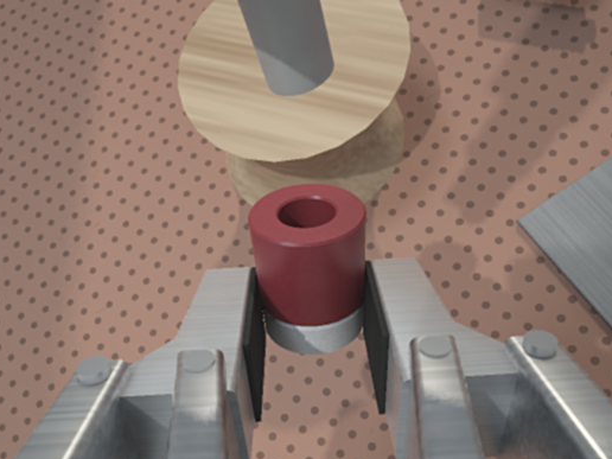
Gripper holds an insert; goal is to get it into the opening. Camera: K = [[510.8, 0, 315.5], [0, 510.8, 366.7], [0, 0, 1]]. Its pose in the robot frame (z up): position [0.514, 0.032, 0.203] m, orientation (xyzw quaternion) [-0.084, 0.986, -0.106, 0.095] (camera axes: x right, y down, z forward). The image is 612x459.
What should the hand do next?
Swing the insert's tail end 12° right and 15° farther from the camera, pivoting on its tip. Move the insert 4.3 mm farther from the camera. Then slide it straight in.

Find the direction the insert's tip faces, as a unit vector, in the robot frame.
[-0.13, 0.23, -0.97]

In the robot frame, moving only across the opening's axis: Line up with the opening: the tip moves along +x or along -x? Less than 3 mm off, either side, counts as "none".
none

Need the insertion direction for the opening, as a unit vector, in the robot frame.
[0.00, 0.51, -0.86]

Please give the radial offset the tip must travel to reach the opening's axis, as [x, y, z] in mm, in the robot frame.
[1.7, -3.4, -2.0]

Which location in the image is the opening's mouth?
[306, 211]

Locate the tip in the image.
[300, 72]

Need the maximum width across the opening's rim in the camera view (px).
58

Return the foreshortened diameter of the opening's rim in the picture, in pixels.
30

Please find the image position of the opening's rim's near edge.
[307, 226]

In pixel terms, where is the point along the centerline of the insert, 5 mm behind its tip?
[289, 36]

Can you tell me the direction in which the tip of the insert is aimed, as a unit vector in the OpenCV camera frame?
[0.25, 0.45, 0.86]

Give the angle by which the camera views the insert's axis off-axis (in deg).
59

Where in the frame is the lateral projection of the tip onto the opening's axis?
[296, 63]

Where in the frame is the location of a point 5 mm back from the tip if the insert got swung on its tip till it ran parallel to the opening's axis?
[297, 30]

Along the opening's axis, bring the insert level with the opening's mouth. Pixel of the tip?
[310, 223]
